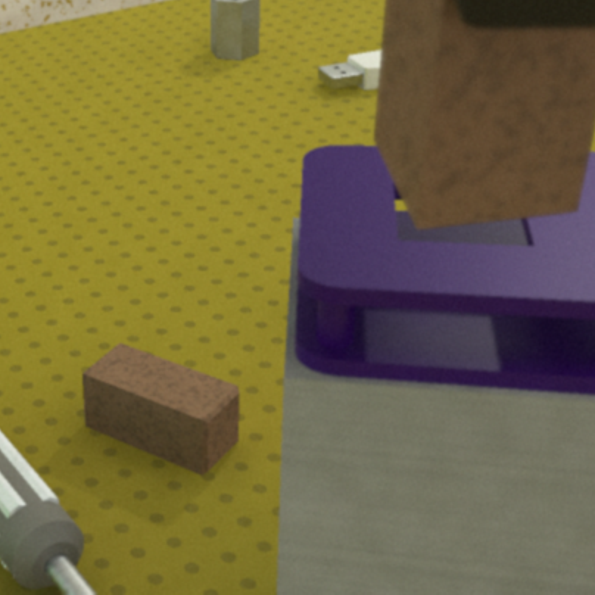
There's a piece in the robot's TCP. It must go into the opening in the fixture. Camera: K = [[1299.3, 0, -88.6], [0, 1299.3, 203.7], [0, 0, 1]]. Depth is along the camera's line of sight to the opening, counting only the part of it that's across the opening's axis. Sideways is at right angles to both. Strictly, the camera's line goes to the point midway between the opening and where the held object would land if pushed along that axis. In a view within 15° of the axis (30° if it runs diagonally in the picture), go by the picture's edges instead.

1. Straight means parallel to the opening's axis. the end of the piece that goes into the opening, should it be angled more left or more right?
right
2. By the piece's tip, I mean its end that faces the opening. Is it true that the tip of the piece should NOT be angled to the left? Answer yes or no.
yes
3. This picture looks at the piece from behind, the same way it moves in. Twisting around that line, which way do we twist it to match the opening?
Clockwise.
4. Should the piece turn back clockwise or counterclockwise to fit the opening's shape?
clockwise
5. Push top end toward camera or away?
away
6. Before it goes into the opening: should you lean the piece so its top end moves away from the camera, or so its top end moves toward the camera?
away
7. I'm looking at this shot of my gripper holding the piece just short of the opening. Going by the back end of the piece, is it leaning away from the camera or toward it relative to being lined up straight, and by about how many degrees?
Toward the camera, 10.9°
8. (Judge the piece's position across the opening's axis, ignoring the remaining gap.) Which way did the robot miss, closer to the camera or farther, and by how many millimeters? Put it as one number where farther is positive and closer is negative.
-49 mm
